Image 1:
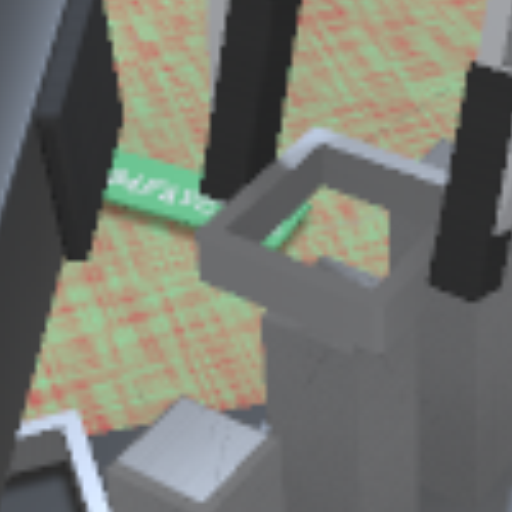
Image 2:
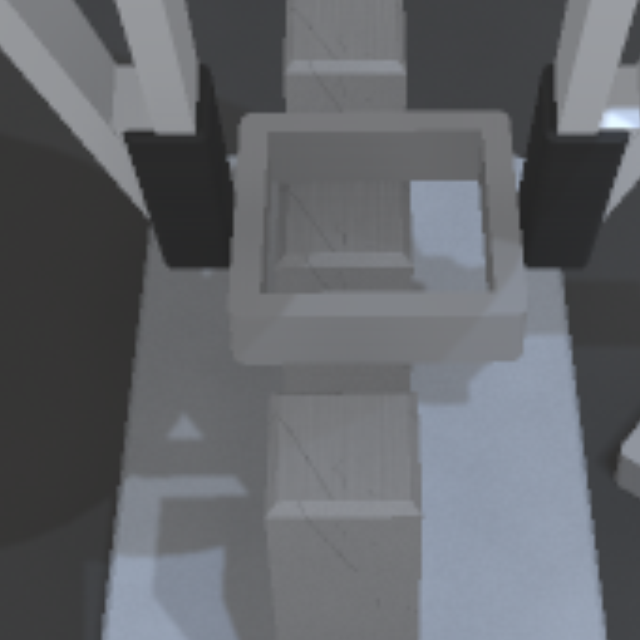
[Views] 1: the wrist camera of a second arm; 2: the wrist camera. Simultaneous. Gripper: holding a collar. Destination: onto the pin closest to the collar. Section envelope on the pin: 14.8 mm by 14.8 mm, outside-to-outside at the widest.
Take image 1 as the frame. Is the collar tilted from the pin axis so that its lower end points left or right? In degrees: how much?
right, 0.1°
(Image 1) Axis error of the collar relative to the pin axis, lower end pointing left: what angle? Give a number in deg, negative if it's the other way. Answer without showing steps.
-0.1
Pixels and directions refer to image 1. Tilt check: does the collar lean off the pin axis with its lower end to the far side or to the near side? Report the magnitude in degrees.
near side, 0.4°
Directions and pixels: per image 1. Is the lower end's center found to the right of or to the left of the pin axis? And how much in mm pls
right, 1 mm
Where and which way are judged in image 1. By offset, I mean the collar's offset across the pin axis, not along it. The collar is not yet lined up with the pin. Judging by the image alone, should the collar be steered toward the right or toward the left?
Toward the left
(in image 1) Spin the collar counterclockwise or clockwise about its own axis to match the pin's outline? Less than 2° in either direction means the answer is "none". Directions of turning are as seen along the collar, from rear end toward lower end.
none
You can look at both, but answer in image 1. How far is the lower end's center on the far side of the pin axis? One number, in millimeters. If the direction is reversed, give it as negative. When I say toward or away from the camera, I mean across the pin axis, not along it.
8
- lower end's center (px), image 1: (346, 256)
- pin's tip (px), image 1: (338, 297)
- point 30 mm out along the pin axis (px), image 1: (332, 108)
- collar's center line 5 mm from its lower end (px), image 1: (345, 227)
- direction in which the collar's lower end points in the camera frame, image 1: [0.02, 0.86, 0.51]
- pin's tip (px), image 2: (344, 210)
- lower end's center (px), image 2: (376, 257)
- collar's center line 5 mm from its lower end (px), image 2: (376, 225)
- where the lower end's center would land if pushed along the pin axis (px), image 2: (376, 259)
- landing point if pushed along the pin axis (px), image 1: (347, 258)
